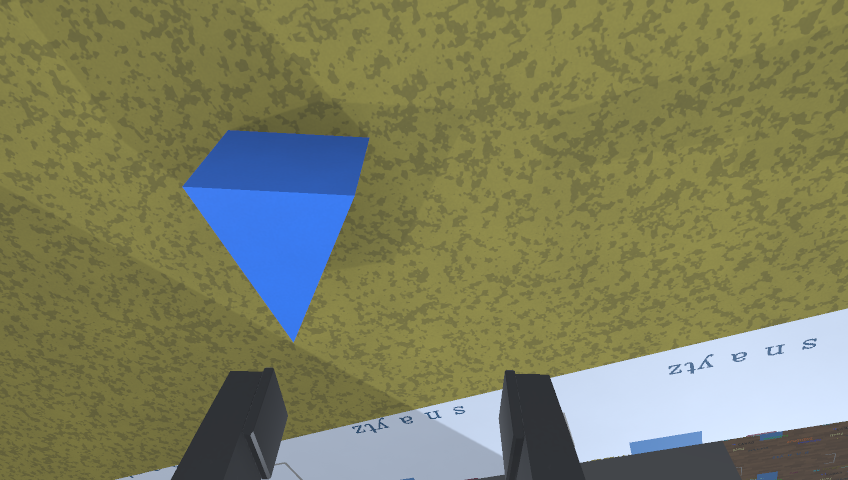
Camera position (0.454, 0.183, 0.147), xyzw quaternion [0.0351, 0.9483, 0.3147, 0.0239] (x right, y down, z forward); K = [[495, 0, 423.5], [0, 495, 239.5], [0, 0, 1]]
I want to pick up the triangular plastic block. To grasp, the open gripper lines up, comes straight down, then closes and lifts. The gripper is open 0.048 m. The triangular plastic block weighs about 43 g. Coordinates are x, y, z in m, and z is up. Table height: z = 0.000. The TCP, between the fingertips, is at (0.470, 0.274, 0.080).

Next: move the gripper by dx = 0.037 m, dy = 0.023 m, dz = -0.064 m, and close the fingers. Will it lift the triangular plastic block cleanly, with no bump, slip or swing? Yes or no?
Yes

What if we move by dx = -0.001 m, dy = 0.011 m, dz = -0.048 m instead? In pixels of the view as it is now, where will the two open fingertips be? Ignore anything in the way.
(333, 281) and (488, 282)

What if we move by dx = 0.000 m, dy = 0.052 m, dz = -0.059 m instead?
(356, 344) and (483, 345)

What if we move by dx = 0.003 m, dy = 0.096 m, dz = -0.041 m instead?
(361, 453) and (481, 455)

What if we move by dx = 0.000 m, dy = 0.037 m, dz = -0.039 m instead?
(340, 359) and (487, 361)

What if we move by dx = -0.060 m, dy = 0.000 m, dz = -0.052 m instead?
(523, 236) and (687, 236)

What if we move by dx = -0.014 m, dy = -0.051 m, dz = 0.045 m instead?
(159, 470) and (745, 479)

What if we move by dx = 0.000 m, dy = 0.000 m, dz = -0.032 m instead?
(311, 293) and (489, 294)

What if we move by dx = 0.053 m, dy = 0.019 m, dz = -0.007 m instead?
(108, 417) and (291, 420)
